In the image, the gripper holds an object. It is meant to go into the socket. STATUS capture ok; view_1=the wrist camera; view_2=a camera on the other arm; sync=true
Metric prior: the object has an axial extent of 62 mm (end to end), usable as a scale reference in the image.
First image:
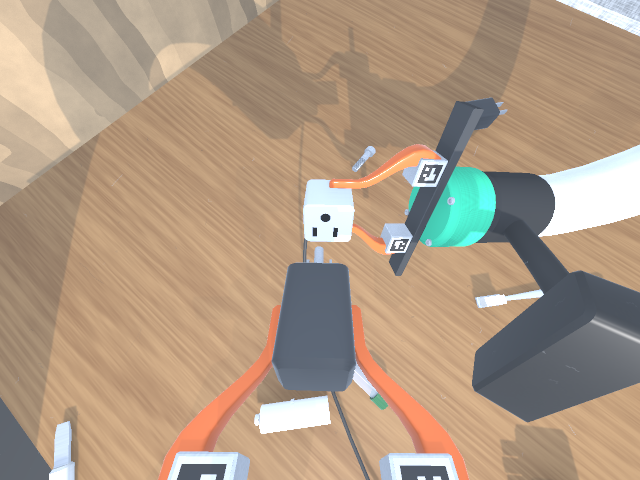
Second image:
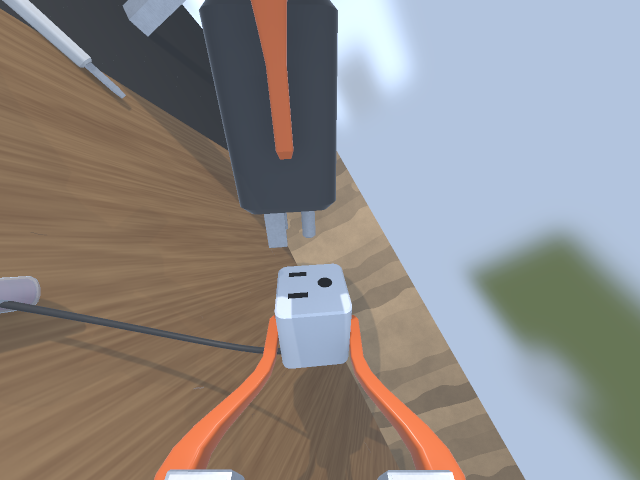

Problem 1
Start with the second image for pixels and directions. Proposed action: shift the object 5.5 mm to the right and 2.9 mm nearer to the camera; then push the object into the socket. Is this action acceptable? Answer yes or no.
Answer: Yes. It's already straight, so go ahead.
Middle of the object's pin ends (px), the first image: [319, 256]
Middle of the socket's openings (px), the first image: [325, 225]
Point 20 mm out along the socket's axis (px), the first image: [324, 248]
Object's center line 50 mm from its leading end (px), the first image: [315, 348]
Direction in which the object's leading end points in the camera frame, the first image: [0.03, -0.67, 0.74]
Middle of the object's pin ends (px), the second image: [293, 236]
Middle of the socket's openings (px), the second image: [310, 283]
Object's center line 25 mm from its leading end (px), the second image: [286, 168]
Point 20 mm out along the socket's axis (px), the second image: [308, 241]
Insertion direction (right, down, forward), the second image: [0.01, 0.86, 0.51]
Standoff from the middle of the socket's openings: 20.6 mm
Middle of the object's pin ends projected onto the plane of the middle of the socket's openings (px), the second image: [296, 279]
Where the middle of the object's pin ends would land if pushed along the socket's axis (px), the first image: [320, 232]
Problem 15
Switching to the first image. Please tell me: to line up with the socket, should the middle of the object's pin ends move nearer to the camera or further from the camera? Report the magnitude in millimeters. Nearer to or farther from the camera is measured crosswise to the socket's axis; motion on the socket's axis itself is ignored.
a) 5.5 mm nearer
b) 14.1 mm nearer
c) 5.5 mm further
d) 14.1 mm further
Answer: a
